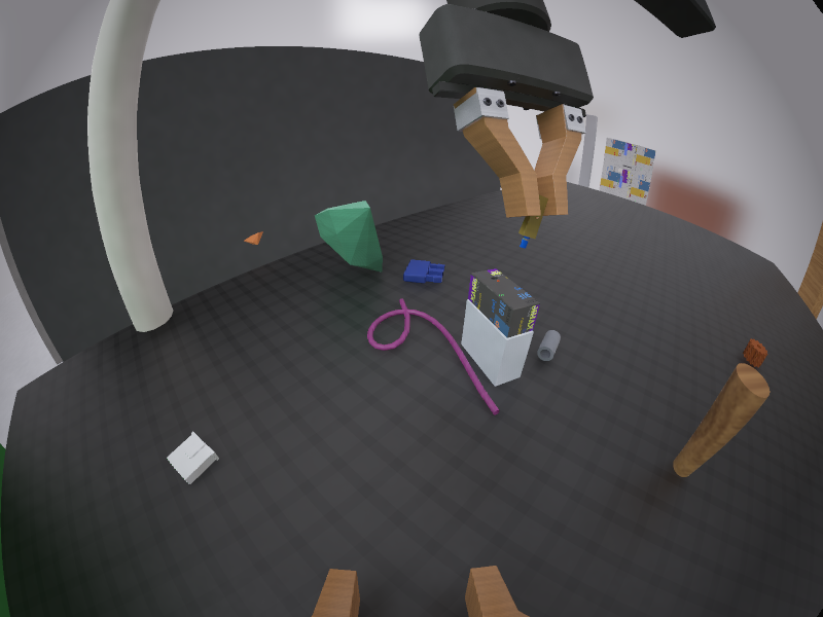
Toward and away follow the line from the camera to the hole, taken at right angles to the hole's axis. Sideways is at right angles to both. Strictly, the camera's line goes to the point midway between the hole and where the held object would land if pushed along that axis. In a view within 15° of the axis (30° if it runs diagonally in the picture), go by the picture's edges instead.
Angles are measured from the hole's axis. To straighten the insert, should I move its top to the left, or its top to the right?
Top to the left

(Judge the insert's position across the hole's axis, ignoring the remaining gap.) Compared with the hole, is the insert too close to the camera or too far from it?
Too close

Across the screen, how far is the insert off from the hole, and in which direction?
14.8 mm to the right

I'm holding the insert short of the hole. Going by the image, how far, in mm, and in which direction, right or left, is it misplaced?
14.8 mm, right

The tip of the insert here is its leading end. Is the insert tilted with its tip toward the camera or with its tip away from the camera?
It's tilted 10° with its tip toward the camera.

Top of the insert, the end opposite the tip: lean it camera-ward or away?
Camera-ward
